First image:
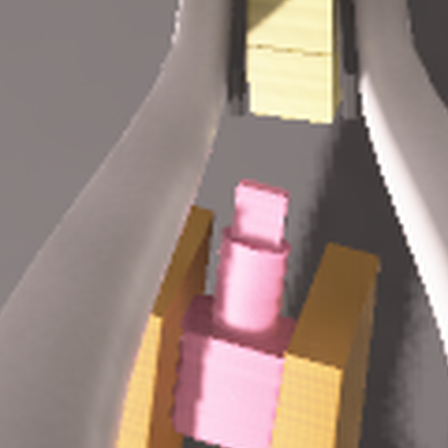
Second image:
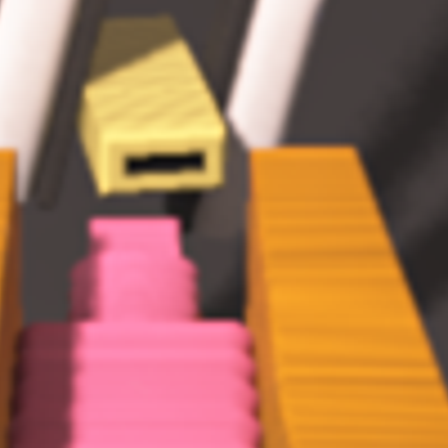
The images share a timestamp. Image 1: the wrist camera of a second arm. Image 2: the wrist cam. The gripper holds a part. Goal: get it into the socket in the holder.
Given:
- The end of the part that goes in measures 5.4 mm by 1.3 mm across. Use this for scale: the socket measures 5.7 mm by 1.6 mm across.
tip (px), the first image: (264, 187)
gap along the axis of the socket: 10.4 mm
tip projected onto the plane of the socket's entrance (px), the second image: (112, 165)
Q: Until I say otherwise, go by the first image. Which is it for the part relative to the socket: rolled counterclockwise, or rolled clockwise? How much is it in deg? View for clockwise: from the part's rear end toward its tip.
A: 0 degrees
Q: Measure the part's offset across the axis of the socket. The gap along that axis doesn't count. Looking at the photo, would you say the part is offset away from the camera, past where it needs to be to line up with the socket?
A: Yes
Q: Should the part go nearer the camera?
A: Yes
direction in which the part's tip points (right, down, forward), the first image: [0.13, -0.87, -0.47]
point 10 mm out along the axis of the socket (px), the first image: (297, 189)
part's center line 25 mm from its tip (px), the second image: (134, 421)
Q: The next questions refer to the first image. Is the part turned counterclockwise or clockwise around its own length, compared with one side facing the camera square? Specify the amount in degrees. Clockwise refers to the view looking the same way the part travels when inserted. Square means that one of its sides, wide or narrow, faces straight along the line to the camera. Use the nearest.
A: Can't tell exactly from this view: probably between 2 degrees clockwise and 29 degrees counterclockwise. A closer look or another angle would help.
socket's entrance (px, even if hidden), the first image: (296, 108)
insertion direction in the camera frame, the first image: [-0.01, -0.90, -0.44]
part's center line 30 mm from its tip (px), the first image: (233, 394)
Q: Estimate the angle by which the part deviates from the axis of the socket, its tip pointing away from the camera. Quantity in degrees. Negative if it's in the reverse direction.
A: -3
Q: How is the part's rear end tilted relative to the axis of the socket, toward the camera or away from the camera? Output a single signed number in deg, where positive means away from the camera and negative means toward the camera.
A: 3
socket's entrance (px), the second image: (164, 163)
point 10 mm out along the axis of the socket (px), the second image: (188, 223)
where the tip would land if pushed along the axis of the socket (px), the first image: (262, 104)
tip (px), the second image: (134, 228)
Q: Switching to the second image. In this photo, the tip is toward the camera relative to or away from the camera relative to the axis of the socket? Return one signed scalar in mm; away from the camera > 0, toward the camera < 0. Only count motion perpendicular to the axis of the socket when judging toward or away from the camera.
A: -1.2
